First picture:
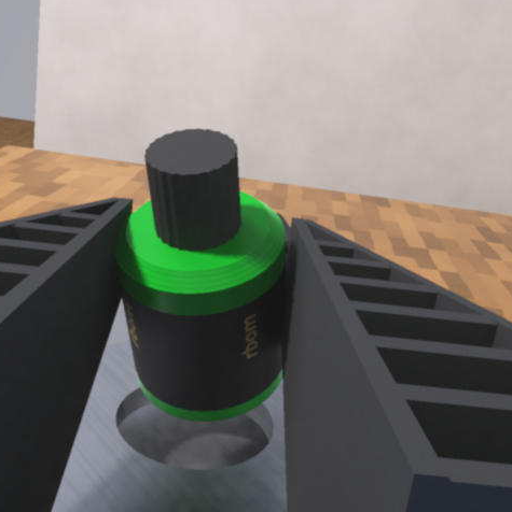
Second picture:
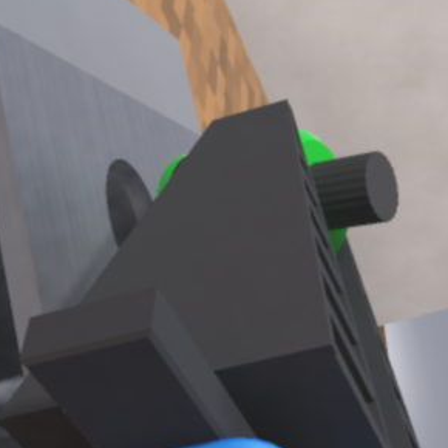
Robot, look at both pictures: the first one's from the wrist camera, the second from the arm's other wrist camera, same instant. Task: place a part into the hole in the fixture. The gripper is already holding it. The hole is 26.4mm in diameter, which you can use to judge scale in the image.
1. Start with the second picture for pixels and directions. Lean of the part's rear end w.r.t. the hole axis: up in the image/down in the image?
down
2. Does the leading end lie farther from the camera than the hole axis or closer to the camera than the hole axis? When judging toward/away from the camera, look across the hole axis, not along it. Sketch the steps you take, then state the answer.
The second picture: leading end at [188, 218], hole at [137, 224]
The first picture: leading end at [212, 368], hole at [195, 418]
Let g be the gap along the axis, d the offset away from the second picture's camera, and s the offset downward in the second picture
s ≈ 1.7 mm
In the second picture it looks 9.6 mm out along the axis: 0.94 g + 0.34 d = 9.6
In the first picture it looks 1.8 mm across the axis (right is positive): 0.66 d + 0.75 s = 1.8
Solving: g = 9.9 mm, d = 0.8 mm
=> farther
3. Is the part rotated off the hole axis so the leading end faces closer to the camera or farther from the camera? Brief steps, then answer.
If it were straight, the part would be seen about 73° from end-on
It's seen about 53° from end-on
Its rear end leans 73 - 53 = 20° closer to the camera, so its leading end points farther from the camera
=> farther
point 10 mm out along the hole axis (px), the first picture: [201, 364]
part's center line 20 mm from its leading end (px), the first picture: [203, 274]
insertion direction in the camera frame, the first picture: [-0.13, 0.96, 0.24]
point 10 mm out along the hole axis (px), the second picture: [185, 210]
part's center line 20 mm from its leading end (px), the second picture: [276, 203]
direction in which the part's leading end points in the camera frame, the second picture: [-0.84, 0.18, 0.51]
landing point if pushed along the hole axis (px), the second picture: [141, 232]
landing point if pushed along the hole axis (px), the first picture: [206, 420]
